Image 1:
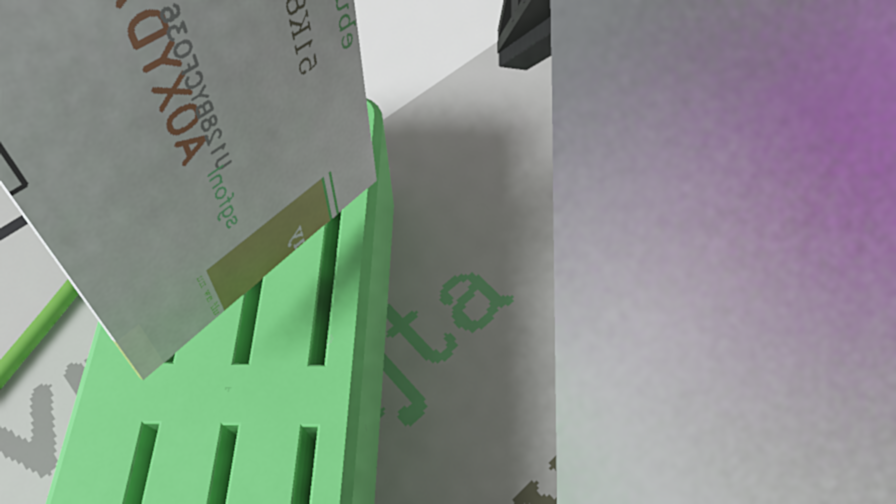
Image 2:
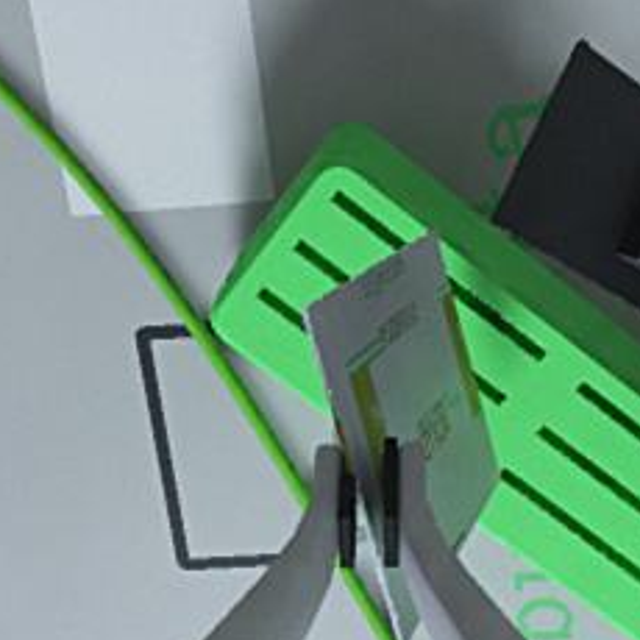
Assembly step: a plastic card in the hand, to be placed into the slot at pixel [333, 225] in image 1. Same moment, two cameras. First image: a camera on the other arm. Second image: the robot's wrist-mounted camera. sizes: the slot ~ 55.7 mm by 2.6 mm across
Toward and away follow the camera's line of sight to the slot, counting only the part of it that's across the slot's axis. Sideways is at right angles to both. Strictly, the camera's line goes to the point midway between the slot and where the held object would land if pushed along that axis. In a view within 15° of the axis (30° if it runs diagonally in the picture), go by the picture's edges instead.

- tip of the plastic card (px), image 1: (273, 267)
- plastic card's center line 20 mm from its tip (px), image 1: (245, 181)
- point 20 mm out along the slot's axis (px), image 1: (314, 164)
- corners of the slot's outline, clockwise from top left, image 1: (339, 112), (352, 112), (324, 364), (309, 364)
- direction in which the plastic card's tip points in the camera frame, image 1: [0.01, 0.66, 0.75]
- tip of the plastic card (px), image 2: (467, 356)
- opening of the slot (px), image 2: (441, 277)
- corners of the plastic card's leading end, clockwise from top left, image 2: (433, 236), (437, 235), (500, 471), (496, 472)
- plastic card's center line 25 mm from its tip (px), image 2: (441, 385)
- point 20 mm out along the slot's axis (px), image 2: (439, 308)
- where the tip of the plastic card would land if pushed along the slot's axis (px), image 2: (467, 342)
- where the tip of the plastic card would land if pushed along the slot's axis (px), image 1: (284, 287)
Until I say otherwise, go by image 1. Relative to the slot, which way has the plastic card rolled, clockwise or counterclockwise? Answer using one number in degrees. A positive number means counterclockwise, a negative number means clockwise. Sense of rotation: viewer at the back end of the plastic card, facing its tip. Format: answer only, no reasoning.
-35
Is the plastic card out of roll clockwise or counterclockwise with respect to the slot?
clockwise
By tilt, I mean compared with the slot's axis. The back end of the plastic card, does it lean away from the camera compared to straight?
Yes
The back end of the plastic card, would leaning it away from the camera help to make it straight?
No
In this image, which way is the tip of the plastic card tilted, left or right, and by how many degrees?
Left, 5 degrees
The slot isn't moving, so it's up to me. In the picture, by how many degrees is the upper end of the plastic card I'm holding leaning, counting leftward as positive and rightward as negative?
-5°
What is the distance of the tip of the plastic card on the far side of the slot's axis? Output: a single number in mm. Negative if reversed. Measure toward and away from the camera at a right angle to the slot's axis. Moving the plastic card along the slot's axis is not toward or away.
-8.8
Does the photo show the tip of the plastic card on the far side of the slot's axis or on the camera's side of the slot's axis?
camera's side
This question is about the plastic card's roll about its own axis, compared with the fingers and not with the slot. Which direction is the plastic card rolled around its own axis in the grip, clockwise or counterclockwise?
counterclockwise
